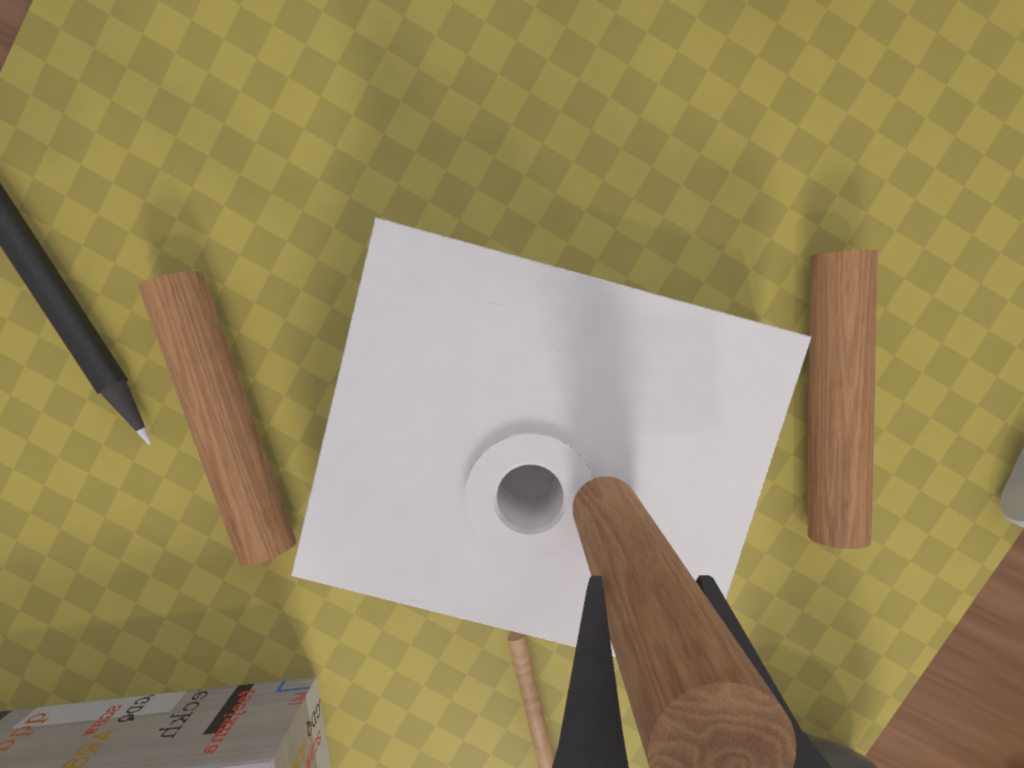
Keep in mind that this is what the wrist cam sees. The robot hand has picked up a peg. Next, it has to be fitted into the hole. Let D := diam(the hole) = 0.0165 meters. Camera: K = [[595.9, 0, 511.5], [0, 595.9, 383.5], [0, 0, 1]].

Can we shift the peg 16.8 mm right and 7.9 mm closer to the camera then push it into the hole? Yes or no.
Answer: No. That move goes the wrong way. Shift the peg 16.8 mm left and 7.9 mm closer to the camera. Then slide it straight in.
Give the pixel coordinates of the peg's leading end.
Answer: (605, 508)
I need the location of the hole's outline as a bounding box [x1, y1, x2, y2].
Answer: [496, 465, 563, 530]
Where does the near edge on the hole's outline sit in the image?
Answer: (520, 466)
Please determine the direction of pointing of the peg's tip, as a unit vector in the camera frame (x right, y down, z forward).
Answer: [0.00, -0.12, 0.99]
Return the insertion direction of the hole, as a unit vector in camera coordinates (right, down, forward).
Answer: [0.00, -0.12, 0.99]
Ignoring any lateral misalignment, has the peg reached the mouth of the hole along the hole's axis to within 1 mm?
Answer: yes
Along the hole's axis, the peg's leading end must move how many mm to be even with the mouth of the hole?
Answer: 0.2 mm
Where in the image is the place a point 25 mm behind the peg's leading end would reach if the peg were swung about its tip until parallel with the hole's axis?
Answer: (625, 548)
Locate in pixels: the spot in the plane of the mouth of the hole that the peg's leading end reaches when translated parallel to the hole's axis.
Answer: (605, 508)
